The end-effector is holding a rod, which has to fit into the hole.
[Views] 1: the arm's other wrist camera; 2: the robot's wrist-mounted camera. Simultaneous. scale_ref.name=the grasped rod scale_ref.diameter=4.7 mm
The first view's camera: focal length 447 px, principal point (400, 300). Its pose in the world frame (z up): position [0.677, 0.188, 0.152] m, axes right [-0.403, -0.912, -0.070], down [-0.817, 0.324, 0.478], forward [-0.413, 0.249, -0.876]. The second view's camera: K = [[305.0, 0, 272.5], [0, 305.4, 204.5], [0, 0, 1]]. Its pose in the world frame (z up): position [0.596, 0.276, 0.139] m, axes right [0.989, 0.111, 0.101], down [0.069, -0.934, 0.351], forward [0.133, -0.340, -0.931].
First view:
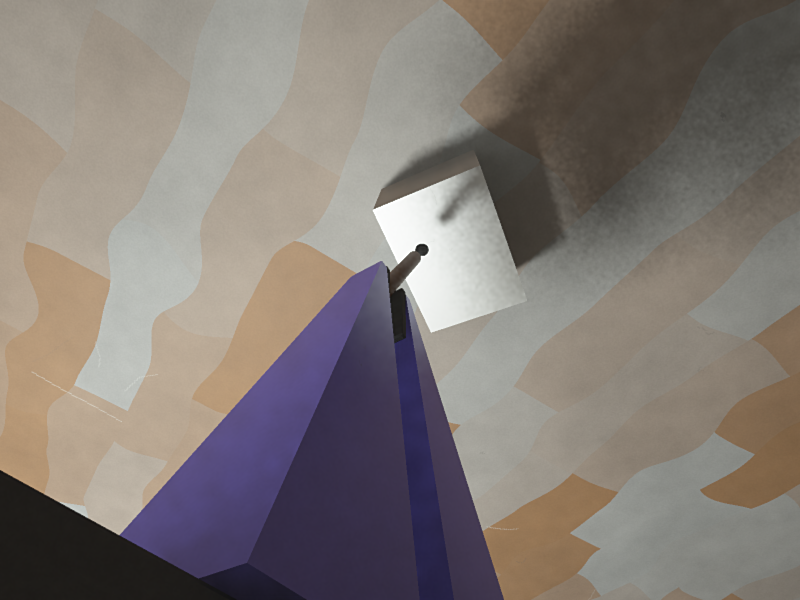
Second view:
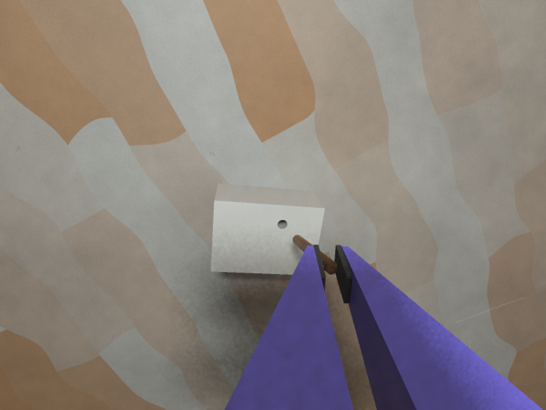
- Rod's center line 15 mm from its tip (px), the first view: (400, 272)
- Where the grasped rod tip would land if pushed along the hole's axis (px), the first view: (416, 239)
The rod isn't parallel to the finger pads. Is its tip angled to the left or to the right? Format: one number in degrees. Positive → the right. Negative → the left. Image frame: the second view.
-19
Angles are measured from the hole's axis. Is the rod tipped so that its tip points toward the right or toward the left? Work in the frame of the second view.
Its tip points toward the left.
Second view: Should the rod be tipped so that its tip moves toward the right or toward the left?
Its tip should move toward the right.
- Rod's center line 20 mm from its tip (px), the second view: (316, 255)
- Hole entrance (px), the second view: (282, 224)
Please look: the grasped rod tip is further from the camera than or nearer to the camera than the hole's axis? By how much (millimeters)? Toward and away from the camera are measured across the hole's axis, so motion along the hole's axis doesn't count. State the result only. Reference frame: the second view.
Further, 1.6 mm
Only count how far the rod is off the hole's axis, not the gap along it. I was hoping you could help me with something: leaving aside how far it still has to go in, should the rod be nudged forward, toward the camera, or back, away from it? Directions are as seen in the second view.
forward
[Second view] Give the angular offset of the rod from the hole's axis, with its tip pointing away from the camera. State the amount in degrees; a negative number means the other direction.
+5
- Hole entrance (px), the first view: (421, 249)
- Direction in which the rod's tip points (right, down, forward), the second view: [-0.29, -0.19, 0.94]
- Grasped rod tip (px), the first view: (414, 257)
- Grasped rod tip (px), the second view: (297, 239)
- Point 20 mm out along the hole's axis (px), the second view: (288, 243)
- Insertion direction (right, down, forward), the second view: [-0.10, -0.35, 0.93]
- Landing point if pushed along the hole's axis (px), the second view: (291, 224)
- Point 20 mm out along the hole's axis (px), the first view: (420, 273)
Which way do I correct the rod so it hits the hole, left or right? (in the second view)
left
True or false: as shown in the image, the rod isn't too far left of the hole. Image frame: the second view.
True
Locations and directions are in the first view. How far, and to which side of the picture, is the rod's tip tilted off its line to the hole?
14° to the right
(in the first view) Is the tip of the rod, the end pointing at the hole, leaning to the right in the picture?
Yes
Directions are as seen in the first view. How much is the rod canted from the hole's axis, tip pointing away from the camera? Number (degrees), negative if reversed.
+5
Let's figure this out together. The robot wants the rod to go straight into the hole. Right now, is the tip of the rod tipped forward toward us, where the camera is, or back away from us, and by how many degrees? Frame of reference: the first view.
Back away from us, 5 degrees.
